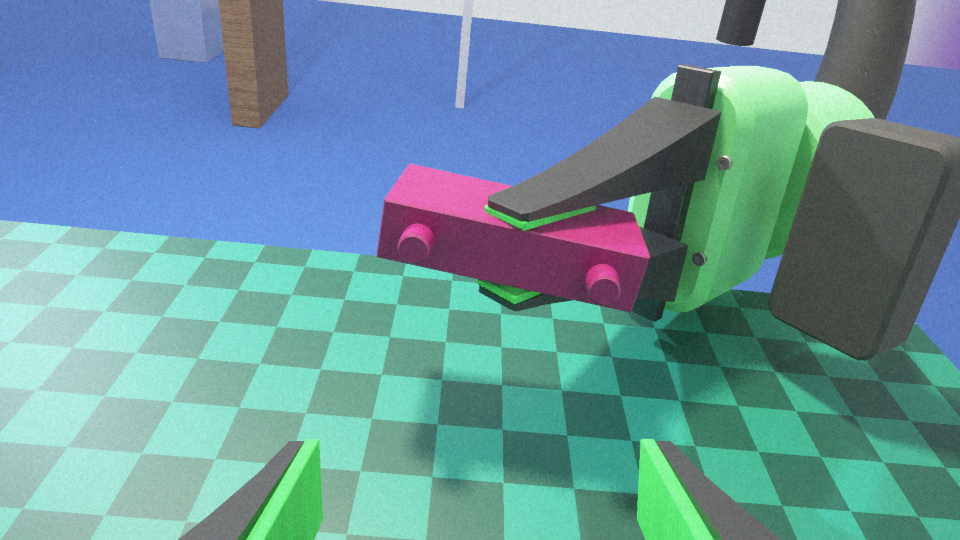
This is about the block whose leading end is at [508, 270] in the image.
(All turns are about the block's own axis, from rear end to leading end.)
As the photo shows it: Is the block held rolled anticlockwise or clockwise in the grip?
Clockwise
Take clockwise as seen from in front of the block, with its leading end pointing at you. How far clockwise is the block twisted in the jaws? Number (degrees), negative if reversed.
6
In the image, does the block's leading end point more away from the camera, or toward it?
Toward
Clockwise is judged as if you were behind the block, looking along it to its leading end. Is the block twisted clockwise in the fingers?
No
